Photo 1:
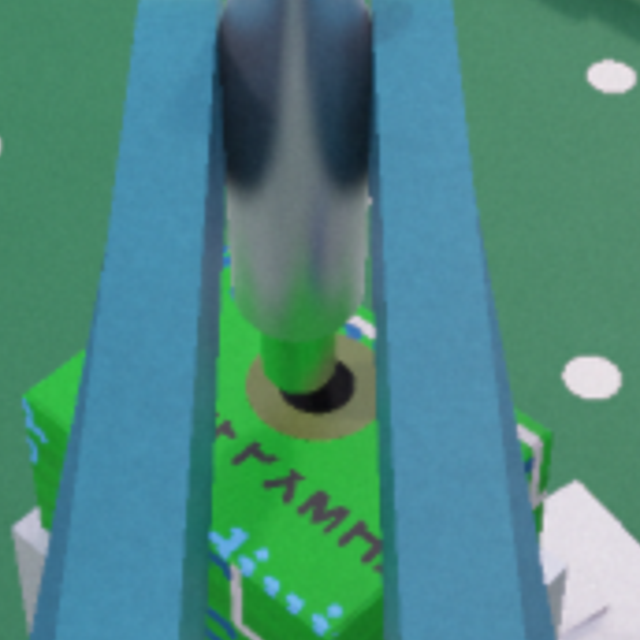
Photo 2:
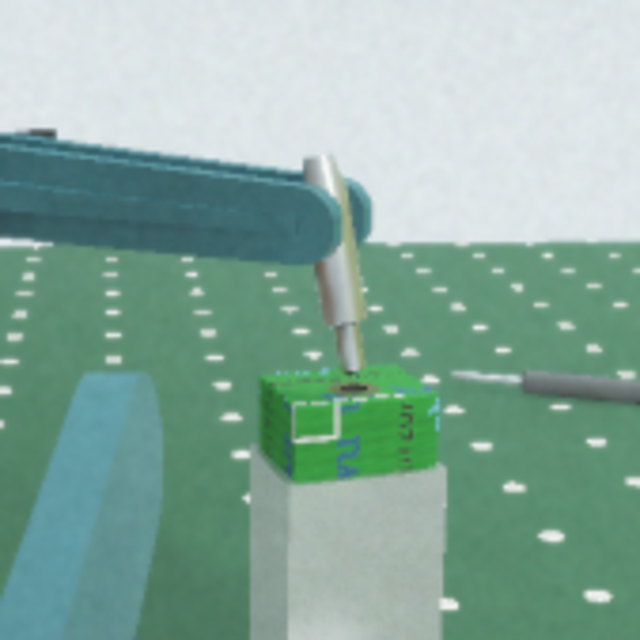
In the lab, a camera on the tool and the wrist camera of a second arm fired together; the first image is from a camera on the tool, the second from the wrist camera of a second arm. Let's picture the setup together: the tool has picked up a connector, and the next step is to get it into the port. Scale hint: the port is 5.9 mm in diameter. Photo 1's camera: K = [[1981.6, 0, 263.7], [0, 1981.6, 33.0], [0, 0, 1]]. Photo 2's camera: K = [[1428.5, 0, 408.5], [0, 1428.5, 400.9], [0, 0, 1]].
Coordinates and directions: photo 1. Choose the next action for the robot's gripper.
Swing the connector's top 11° away from the camera, pivoting on its bottom. Shift the connector 0.0014 m right and 0.0009 m away from the camera. Then push it straight in.
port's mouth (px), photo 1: x=317, y=384
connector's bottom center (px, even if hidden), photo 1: x=298, y=366
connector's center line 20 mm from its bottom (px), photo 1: x=297, y=209
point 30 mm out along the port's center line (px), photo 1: x=316, y=79
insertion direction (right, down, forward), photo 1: [0.02, 0.78, 0.63]
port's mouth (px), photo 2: x=353, y=388
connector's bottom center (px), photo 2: x=353, y=372
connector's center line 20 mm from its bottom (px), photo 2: x=337, y=277
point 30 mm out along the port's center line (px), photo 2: x=356, y=246
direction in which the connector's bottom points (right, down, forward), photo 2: [0.15, 0.97, 0.22]
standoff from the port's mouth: 0.0031 m
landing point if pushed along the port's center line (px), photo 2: x=352, y=386
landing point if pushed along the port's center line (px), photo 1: x=299, y=394
